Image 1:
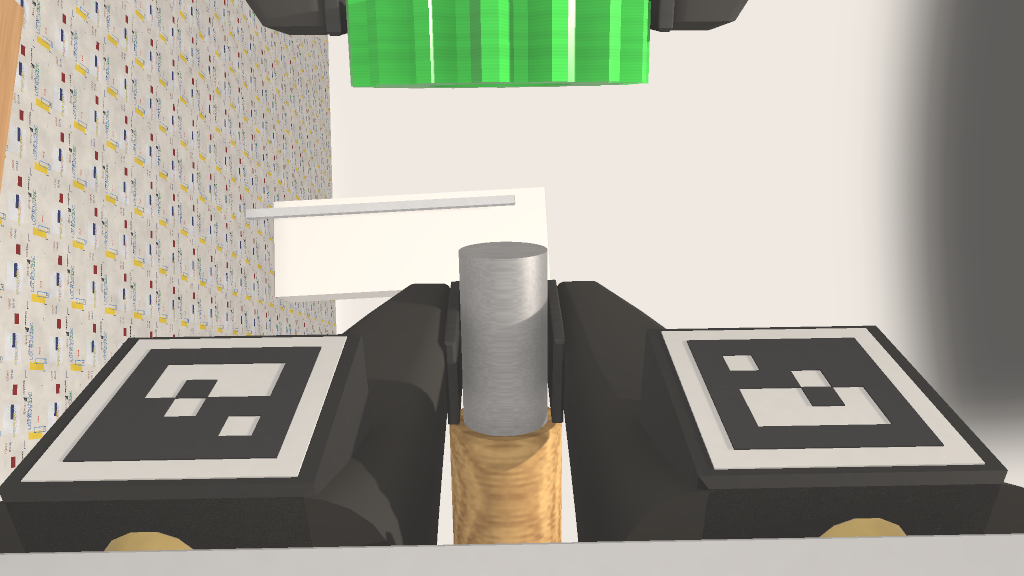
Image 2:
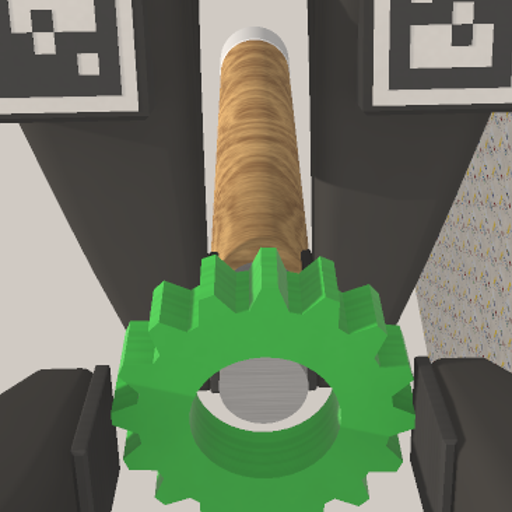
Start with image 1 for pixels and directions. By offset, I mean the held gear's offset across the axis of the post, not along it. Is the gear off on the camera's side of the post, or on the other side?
the camera's side
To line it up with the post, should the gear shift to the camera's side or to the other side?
the other side
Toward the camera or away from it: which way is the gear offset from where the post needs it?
Toward
